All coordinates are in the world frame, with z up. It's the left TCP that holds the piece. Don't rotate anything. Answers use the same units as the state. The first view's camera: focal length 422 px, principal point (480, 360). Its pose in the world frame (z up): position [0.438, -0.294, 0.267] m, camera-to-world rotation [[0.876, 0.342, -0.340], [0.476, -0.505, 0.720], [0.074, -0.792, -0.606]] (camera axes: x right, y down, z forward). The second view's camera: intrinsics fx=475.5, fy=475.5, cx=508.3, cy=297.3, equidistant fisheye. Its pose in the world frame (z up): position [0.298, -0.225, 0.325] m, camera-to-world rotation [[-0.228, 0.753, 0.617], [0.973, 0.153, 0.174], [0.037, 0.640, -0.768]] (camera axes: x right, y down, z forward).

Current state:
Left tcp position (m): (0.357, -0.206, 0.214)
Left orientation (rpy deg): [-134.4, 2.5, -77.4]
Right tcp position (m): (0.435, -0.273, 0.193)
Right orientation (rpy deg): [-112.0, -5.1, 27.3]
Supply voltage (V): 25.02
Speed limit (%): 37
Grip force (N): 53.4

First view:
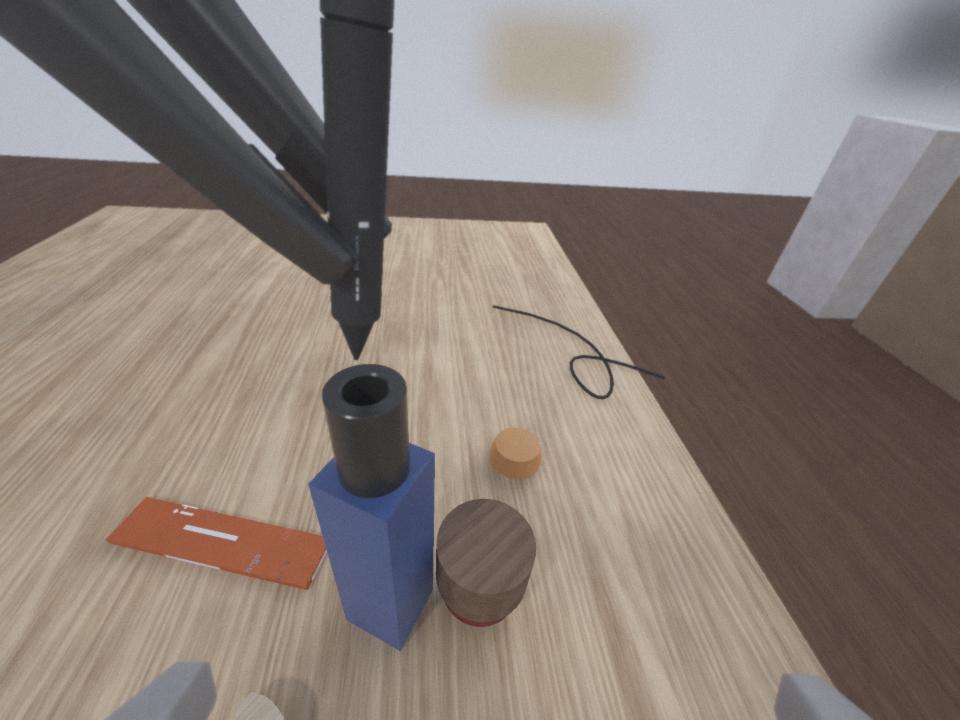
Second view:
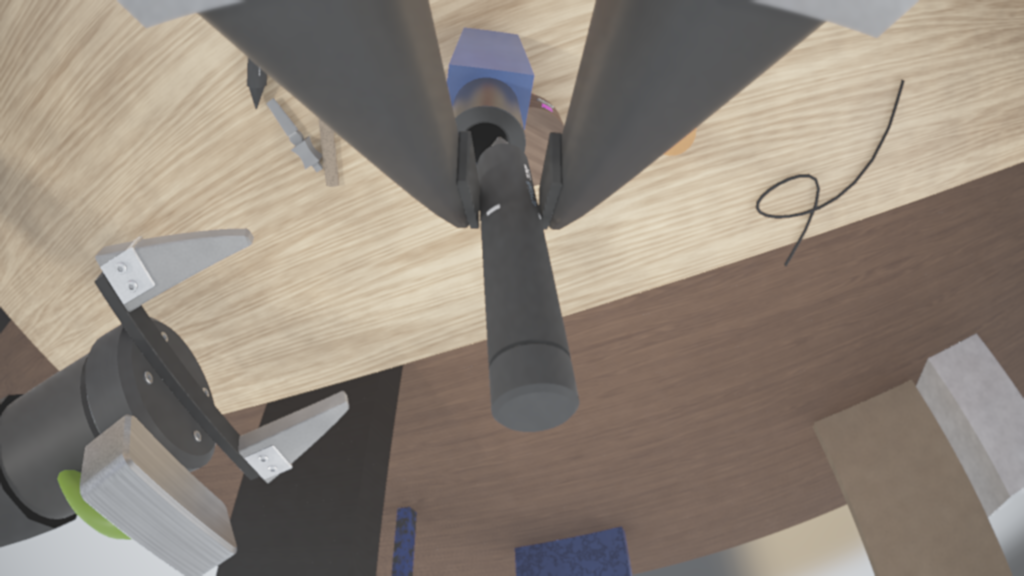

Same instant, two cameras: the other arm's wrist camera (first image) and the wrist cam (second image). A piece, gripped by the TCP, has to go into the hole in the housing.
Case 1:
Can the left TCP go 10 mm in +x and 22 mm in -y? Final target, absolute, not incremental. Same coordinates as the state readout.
(0.367, -0.228, 0.214)
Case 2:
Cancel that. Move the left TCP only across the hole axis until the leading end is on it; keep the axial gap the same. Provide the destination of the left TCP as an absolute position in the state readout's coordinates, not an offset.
(0.363, -0.210, 0.214)
